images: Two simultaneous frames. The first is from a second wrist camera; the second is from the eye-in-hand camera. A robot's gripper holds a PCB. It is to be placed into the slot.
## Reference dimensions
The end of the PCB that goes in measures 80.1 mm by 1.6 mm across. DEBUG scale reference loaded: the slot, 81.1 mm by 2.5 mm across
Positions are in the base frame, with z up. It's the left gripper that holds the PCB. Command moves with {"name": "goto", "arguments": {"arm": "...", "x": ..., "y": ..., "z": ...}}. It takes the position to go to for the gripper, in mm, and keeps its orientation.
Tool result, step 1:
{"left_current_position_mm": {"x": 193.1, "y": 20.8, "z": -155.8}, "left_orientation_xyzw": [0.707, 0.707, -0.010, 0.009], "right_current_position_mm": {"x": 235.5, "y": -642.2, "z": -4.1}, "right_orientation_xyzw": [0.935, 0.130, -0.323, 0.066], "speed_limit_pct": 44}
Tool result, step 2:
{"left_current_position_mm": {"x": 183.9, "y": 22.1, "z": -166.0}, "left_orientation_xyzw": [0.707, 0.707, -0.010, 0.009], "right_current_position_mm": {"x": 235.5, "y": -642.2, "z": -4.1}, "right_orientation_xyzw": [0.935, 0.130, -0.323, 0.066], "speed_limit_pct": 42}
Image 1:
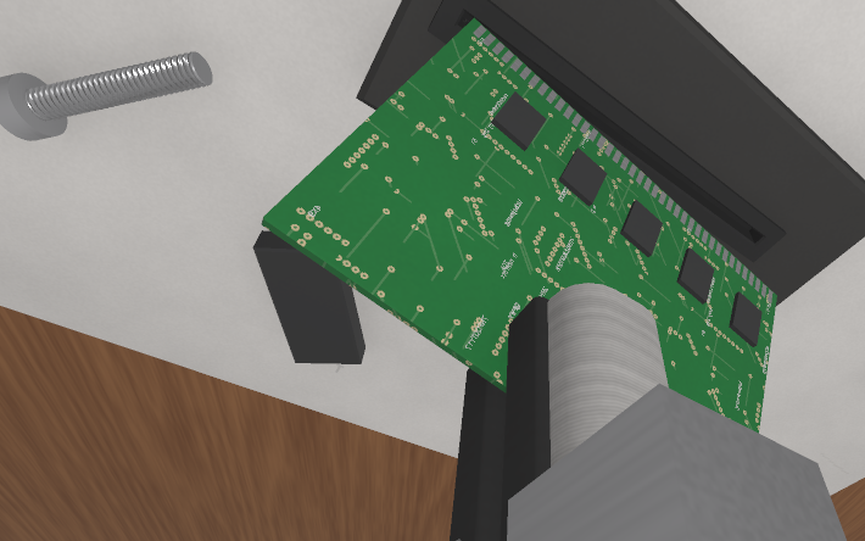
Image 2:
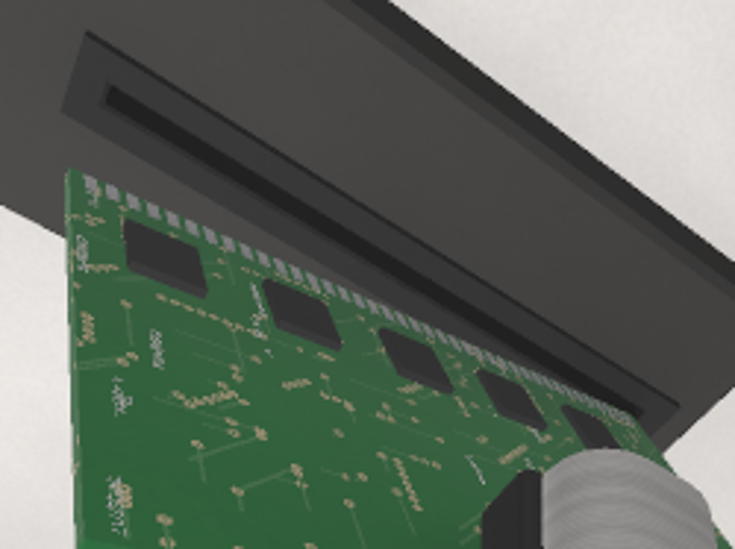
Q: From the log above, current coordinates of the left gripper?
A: {"x": 183.9, "y": 22.1, "z": -166.0}
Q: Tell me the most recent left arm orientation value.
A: [0.707, 0.707, -0.010, 0.009]
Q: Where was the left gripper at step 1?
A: {"x": 193.1, "y": 20.8, "z": -155.8}
